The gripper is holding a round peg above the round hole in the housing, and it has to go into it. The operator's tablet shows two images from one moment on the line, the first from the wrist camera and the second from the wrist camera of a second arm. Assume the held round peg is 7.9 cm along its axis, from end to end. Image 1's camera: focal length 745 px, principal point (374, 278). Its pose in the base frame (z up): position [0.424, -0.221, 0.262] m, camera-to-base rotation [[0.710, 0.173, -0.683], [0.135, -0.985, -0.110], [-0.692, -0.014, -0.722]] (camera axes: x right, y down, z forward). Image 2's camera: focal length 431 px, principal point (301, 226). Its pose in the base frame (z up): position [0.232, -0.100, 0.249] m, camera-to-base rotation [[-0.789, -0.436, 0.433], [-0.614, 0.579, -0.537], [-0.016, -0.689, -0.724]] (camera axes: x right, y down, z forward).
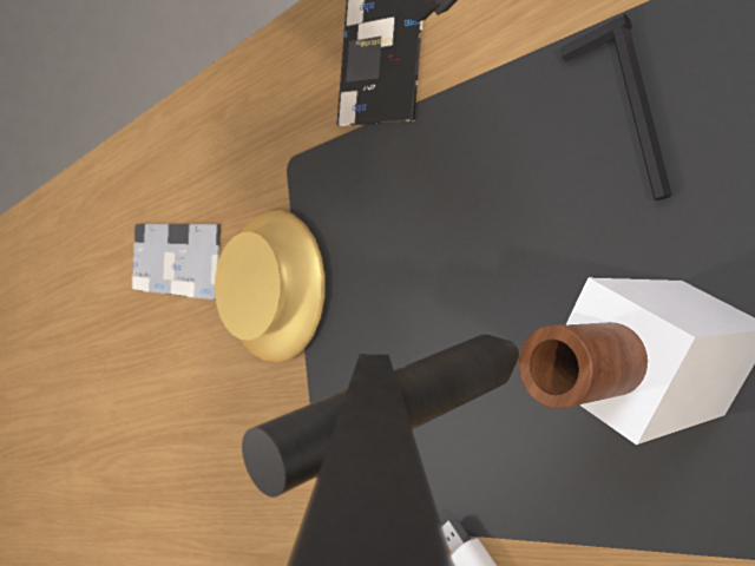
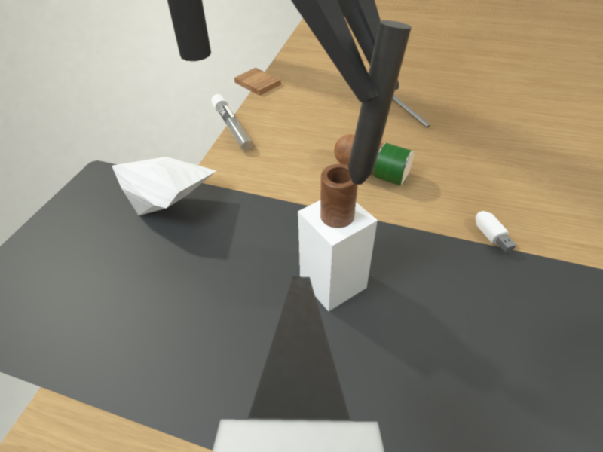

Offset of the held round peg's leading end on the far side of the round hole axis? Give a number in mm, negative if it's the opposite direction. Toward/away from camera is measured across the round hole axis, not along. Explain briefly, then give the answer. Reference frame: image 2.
Image 2: tip at (357, 181), round hole at (339, 175)
Image 1: tip at (509, 352), round hole at (553, 367)
Let g be the gap along the axis, d the offset away from image 2's camera, and s the offset to the right in image 2
s ≈ 9.8 mm
In image 2 it looks -2.9 mm out along the axis: 0.77 g + 0.64 d - 0.02 s = -2.9
In image 1 it looks -5.4 mm across the axis (down is positive): 0.99 d + 0.16 s = -5.4
Solving: g = 2.3 mm, d = -7.0 mm
=> -7.0
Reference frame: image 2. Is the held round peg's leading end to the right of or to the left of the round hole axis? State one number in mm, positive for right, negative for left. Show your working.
Tip at (357, 181), round hole at (339, 175)
Gap along the axis ≈ 2.3 mm
Pushed straight in, it lands at (357, 184)
Its miss has a component of 18.0 px right
Scale that way ≈ 1.83 px/mm
Offset = 18.0 / 1.83 = 9.8 mm
=> 9.8
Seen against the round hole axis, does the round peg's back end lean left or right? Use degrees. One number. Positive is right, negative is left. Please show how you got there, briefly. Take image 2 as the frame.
Tip at (357, 181)
50 mm back along its center line: (379, 90)
If it were straight, that would be at (365, 97)
The difference has a component of 13.6 px right
At about 2.19 px/mm, that's 13.6 / 2.19 = 6.2 mm
Its back end leans asin(6.2 / 50) = 7° that way, so its tip points left
=> 7
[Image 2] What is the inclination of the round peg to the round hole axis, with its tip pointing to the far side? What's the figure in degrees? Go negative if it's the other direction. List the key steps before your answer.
If it were straight, the round peg would be seen about 50° from end-on
It's seen about 61° from end-on
Its back end leans 61 - 50 = 11° to the far side, so its tip points to the near side
=> -11
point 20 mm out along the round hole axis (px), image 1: (509, 373)
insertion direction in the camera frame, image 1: [0.69, 0.01, 0.72]
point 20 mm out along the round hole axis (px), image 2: (341, 145)
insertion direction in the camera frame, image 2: [0.02, 0.69, 0.72]
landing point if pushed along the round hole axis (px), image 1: (514, 351)
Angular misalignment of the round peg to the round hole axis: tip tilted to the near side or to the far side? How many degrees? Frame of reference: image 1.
near side, 5°
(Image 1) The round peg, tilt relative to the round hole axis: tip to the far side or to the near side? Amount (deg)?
near side, 5°
